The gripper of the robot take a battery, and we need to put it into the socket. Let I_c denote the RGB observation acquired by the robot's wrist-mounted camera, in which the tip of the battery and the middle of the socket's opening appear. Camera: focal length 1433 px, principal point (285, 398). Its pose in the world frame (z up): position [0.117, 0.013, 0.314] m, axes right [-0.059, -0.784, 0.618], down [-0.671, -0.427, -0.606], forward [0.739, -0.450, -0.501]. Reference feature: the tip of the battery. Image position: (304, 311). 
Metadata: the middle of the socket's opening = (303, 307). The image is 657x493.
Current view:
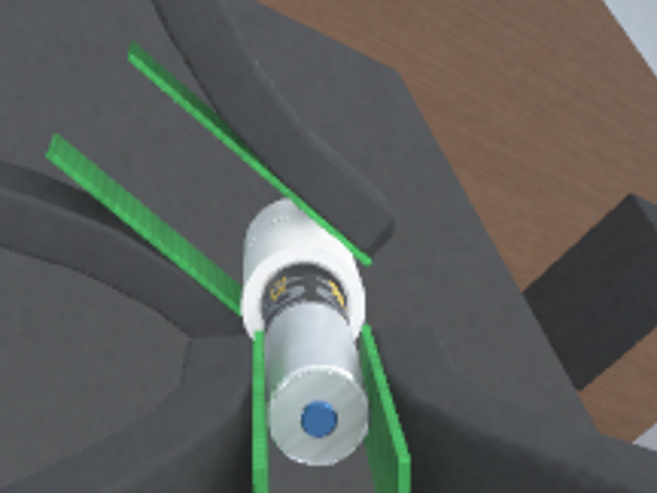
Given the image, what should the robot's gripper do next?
It's lined up and straight, so push it straight in.

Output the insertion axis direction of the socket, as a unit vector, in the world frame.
[0.90, -0.29, -0.31]

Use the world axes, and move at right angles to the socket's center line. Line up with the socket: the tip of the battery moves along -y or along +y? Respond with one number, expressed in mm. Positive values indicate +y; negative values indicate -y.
0.2

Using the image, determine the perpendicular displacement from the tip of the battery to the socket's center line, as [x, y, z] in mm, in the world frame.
[0.1, 0.2, 0.2]

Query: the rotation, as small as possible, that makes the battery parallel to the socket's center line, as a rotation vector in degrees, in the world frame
[0, 0, 0]
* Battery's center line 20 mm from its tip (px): (309, 353)
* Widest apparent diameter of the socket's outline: 87 px
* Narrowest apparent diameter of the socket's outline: 84 px
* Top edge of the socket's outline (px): (304, 264)
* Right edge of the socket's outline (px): (347, 307)
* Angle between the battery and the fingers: 0°
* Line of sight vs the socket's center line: 13°

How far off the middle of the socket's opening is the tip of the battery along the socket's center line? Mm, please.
Unclear from nearly end-on: roughly 0 to 12 mm. A look from the side would help.
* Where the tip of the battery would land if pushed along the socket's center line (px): (303, 309)
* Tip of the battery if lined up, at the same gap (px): (304, 309)
